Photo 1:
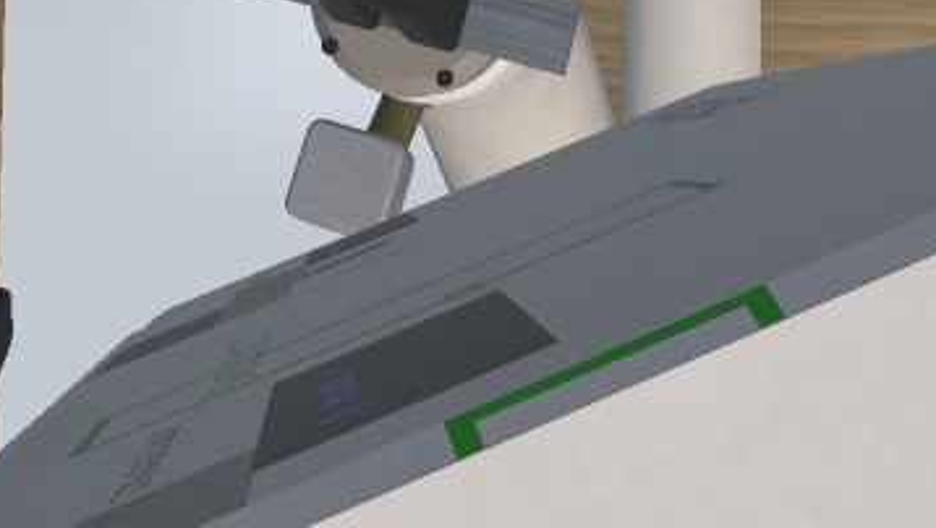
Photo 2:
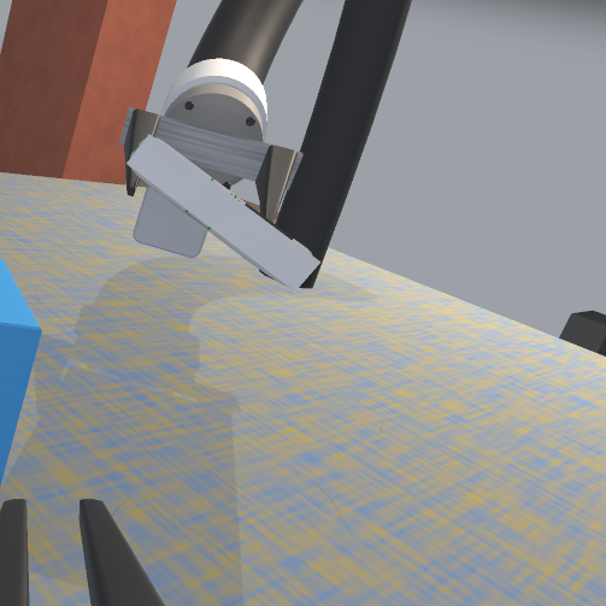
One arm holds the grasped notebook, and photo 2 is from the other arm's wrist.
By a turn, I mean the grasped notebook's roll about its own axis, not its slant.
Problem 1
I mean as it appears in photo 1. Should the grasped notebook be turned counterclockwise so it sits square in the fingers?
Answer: No
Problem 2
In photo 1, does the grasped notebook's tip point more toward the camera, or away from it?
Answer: Away
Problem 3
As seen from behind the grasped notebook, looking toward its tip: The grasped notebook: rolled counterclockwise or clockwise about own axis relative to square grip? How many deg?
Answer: Counterclockwise, 21°
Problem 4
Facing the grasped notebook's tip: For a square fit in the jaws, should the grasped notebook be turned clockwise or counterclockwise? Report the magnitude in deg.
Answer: Counterclockwise, 21°
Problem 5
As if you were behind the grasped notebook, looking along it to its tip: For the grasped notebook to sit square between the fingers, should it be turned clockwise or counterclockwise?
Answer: Clockwise
